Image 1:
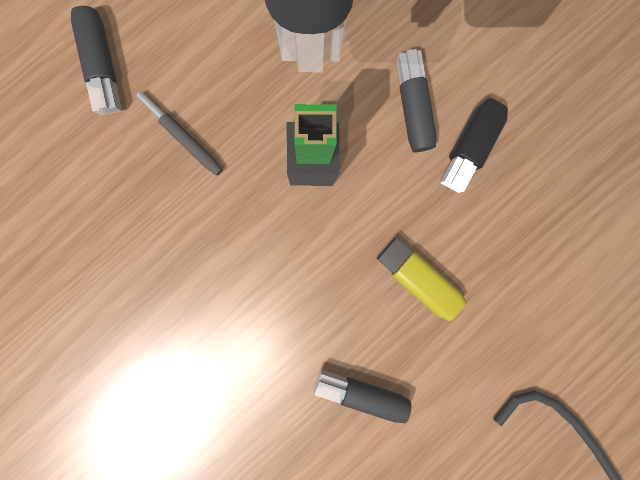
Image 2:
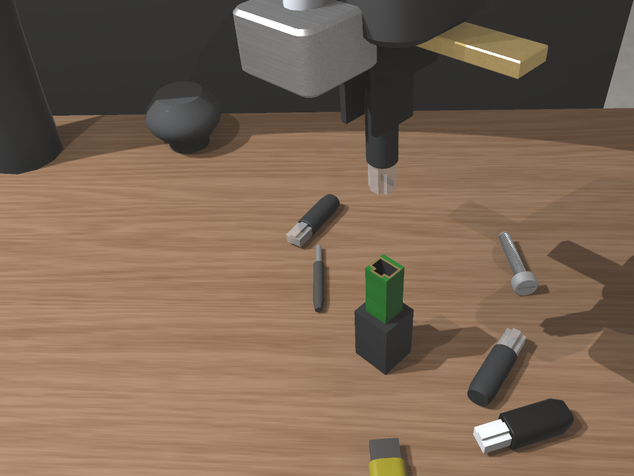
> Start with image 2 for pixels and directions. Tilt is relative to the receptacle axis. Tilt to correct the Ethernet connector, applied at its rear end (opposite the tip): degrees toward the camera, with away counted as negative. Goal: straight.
2°
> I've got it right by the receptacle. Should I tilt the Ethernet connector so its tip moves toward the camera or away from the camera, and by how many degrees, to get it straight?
Tip away from the camera, 2°
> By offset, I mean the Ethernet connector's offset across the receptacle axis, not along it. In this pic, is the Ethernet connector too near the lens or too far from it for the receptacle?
Too far
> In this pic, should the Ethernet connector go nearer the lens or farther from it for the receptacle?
Nearer
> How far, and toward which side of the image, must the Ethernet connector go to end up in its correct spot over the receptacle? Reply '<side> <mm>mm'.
right 2mm
